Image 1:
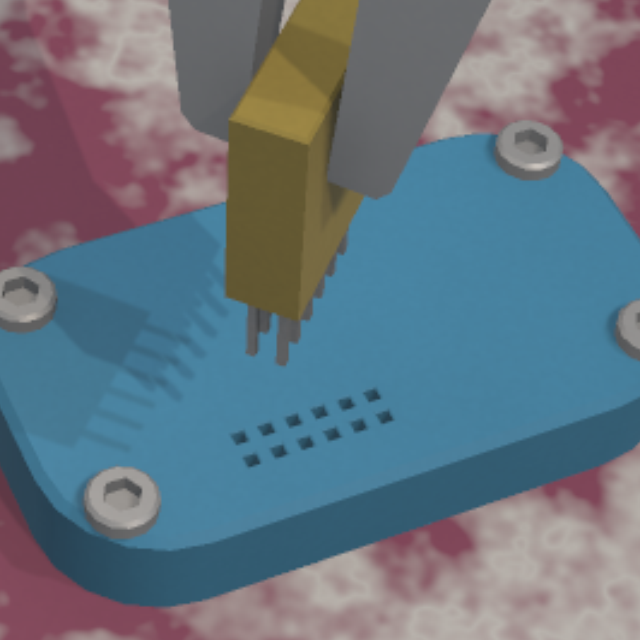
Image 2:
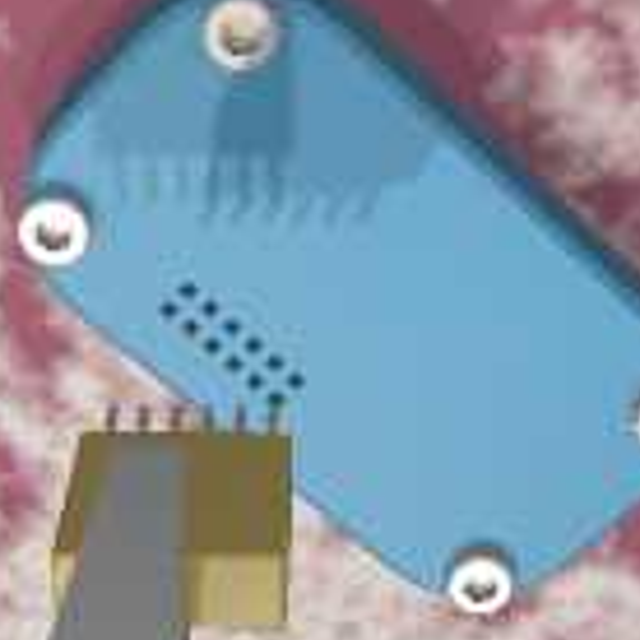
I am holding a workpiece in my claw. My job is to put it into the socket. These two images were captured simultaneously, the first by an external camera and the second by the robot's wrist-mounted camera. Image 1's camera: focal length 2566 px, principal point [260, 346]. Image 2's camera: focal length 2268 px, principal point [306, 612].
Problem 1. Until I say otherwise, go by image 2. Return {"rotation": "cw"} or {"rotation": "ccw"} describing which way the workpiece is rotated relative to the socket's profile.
{"rotation": "ccw"}
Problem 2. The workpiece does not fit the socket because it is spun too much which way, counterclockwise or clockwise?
counterclockwise
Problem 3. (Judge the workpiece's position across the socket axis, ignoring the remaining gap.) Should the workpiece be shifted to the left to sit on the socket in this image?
No
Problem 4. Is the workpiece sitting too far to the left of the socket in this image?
Yes
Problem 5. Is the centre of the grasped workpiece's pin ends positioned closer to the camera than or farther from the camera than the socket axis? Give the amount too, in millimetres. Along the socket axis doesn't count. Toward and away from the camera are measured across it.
closer, 2 mm
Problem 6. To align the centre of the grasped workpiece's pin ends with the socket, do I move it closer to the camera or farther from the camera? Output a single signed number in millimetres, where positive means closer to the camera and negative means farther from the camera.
-2
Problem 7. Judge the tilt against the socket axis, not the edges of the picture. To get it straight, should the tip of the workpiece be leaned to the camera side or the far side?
Lean it 3° to the camera side.
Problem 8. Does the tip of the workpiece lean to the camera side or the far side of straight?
It leans to the far side, by 3°.
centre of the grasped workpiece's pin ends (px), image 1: [297, 300]
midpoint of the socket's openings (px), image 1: [312, 426]
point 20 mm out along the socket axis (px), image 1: [335, 277]
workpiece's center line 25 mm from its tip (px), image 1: [310, 79]
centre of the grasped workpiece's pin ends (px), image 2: [193, 423]
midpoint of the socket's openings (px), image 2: [232, 346]
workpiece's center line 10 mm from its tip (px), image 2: [185, 480]
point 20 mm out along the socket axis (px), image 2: [223, 456]
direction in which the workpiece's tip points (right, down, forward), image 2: [0.02, -0.50, 0.86]
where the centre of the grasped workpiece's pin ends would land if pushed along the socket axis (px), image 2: [204, 323]
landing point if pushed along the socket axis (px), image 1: [278, 437]
